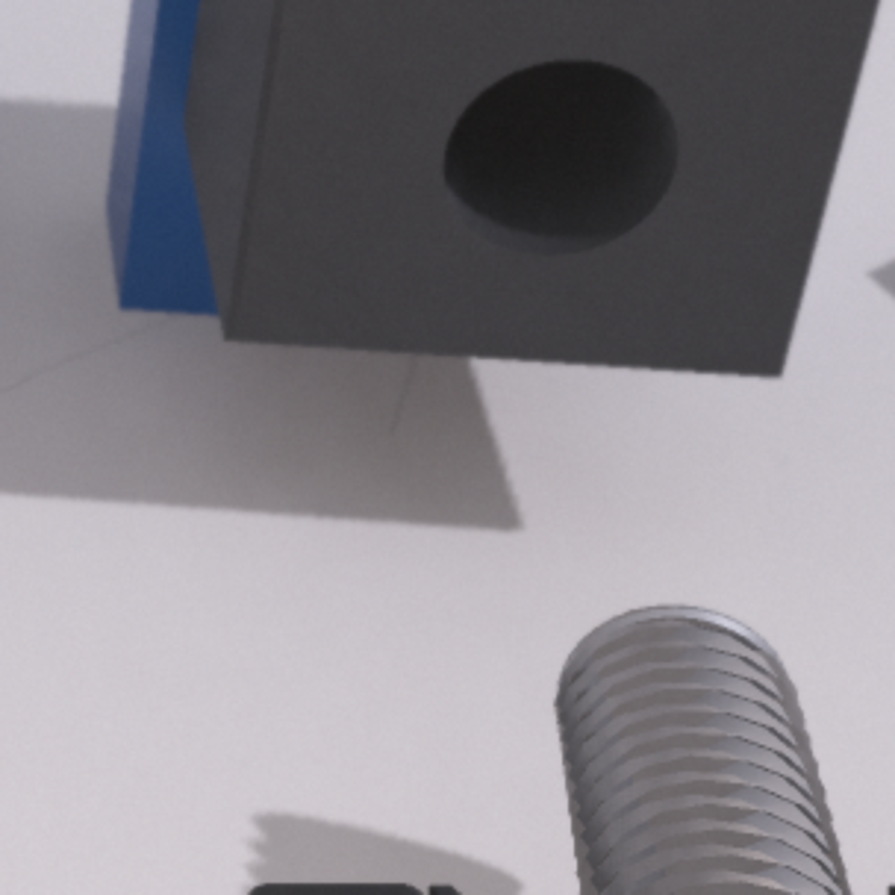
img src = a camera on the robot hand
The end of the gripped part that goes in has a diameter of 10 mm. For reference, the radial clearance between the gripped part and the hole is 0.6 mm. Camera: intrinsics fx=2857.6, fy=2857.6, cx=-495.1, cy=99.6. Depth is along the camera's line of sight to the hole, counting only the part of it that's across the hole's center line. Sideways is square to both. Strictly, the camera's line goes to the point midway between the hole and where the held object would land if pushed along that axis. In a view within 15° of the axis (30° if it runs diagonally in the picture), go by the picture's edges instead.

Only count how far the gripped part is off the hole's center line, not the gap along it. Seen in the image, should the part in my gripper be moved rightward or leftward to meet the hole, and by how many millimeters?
Rightward, 4.0 mm

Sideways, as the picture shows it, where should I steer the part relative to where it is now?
Further right

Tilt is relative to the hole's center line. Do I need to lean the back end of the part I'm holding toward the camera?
No.

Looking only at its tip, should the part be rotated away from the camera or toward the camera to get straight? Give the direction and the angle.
Toward the camera, 8°

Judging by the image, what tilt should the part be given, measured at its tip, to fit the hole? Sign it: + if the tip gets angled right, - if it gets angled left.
-4°

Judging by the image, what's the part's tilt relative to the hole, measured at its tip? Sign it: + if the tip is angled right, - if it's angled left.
4°

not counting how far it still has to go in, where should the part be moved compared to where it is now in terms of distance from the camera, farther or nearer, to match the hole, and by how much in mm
nearer, 12.1 mm

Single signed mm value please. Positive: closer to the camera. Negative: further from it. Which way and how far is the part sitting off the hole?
-12.1

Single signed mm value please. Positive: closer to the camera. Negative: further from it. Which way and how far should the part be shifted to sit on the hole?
12.1
